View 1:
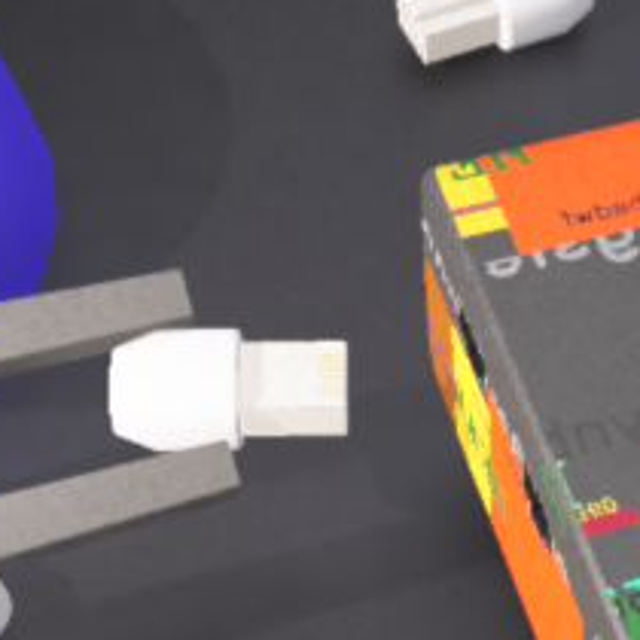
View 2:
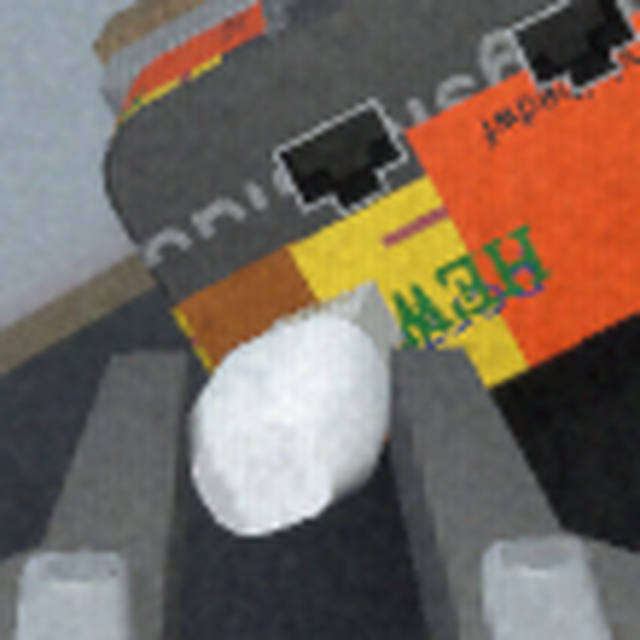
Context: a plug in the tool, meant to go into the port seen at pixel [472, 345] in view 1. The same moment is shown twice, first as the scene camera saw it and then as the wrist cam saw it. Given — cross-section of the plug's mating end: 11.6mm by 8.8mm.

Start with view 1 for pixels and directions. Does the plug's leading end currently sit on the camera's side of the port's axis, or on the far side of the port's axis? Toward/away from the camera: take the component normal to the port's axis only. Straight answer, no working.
far side
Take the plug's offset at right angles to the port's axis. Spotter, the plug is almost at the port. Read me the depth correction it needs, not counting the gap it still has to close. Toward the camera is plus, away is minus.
+14 mm
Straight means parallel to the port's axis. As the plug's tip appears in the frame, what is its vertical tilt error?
Tip tilted down
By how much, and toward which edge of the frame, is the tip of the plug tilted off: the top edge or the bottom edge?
13° toward the bottom edge
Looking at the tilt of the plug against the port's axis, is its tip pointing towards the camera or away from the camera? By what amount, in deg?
9 degrees towards
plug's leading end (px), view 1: (347, 387)
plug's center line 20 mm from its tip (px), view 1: (205, 389)
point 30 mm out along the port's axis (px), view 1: (261, 397)
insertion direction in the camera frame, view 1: [0.94, -0.25, 0.22]
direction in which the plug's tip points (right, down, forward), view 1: [1.00, -0.02, 0.09]
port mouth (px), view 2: (339, 155)
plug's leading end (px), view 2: (339, 327)
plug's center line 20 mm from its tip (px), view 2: (295, 414)
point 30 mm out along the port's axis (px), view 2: (357, 223)
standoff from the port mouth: 17 mm
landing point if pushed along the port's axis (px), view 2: (331, 282)
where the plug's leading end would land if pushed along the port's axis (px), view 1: (458, 360)
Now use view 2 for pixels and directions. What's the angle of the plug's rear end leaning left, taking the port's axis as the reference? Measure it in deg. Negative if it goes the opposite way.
14
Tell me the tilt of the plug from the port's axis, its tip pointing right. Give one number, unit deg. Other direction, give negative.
14
